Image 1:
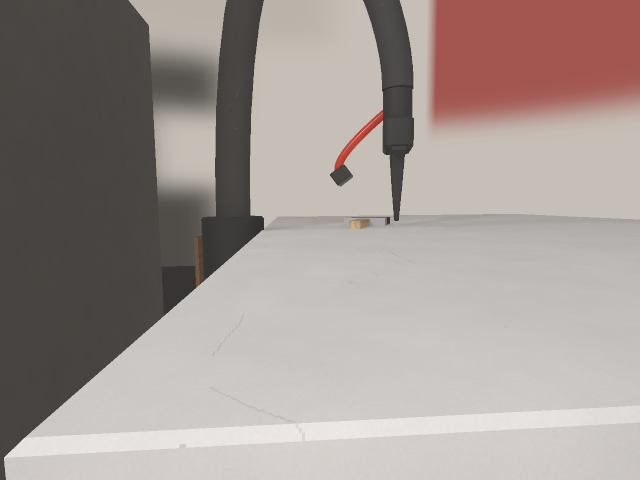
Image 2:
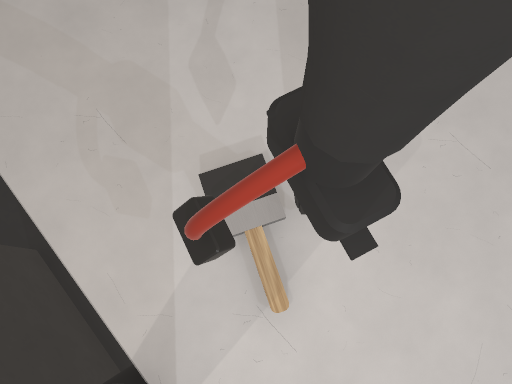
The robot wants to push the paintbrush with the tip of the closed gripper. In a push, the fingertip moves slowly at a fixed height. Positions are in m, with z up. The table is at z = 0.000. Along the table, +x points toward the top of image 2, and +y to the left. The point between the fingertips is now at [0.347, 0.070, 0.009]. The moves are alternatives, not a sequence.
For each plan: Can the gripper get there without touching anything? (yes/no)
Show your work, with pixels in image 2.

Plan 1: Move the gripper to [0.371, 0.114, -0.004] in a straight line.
Path of the gripper's tip: [301, 207] to [257, 187]
Height above the table: 0.009 m to -0.004 m
After 0.021 m, a finger hits the paintbrush at [277, 193].
Answer: no

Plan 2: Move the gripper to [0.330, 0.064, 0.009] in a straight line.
Path of the gripper's tip: [301, 207] to [308, 223]
Height above the table: 0.009 m to 0.009 m
Nothing is in the way.
Answer: yes

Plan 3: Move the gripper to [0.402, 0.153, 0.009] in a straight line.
Path of the gripper's tip: [301, 207] to [220, 156]
Height above the table: 0.009 m to 0.009 m
After 0.022 m, a finger hits the paintbrush at [276, 191].
Answer: no
